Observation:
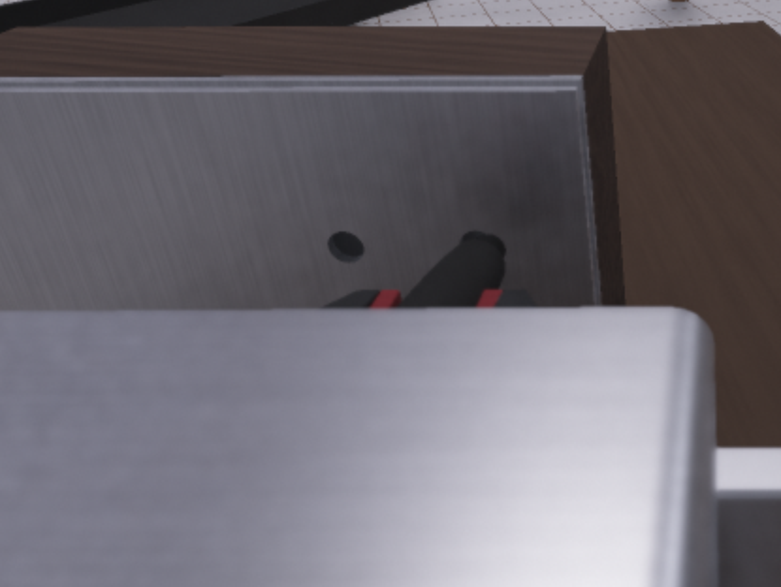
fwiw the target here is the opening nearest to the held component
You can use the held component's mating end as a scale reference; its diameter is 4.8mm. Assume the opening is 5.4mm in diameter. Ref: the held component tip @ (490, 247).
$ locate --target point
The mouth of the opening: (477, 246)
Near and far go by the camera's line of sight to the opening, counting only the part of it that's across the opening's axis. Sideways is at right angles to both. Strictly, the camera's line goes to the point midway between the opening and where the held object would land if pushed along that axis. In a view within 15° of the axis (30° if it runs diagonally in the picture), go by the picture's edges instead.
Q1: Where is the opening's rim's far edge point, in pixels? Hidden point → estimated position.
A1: (470, 260)
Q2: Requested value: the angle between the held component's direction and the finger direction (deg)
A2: 5
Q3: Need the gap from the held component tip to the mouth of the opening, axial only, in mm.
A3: 6
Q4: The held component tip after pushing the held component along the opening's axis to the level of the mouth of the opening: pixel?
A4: (499, 229)
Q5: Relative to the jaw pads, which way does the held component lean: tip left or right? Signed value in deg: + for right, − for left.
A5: 5
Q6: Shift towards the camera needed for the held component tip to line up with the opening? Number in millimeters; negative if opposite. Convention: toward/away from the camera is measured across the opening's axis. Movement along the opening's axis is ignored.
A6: -4
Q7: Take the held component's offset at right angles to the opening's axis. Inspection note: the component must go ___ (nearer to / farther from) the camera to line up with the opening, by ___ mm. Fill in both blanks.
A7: Farther from, 4 mm
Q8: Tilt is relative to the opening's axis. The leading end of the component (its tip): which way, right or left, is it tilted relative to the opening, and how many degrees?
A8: Right, 5°
